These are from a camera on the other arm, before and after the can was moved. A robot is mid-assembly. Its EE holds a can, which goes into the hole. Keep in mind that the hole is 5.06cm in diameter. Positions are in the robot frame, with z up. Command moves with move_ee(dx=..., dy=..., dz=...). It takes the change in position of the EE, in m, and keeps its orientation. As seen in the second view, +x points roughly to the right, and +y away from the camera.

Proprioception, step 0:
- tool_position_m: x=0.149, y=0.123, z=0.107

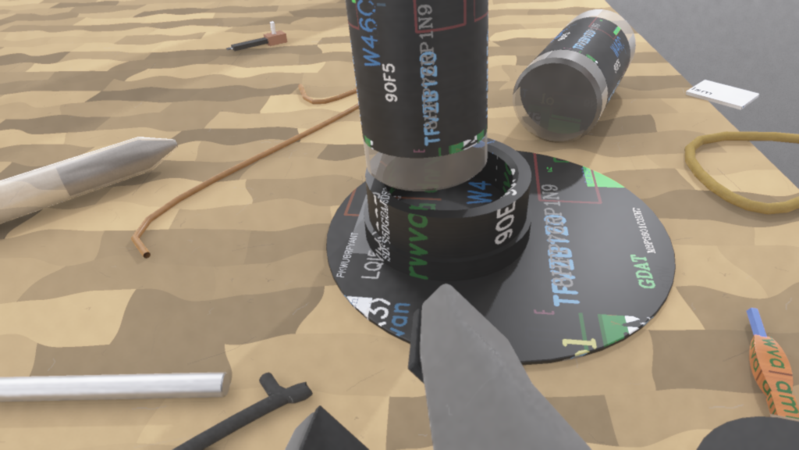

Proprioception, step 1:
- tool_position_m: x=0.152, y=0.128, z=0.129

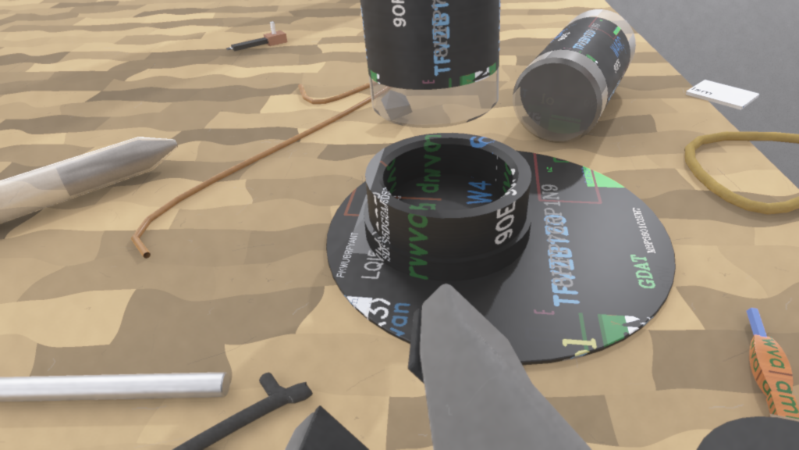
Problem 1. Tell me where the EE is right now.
x=0.152, y=0.128, z=0.129

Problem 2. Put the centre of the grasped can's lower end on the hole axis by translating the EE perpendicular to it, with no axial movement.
move_ee(dx=0.005, dy=0.001, dz=0.000)

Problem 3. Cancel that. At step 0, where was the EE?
x=0.149, y=0.123, z=0.107

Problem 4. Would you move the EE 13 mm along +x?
move_ee(dx=0.013, dy=0.000, dz=0.000)
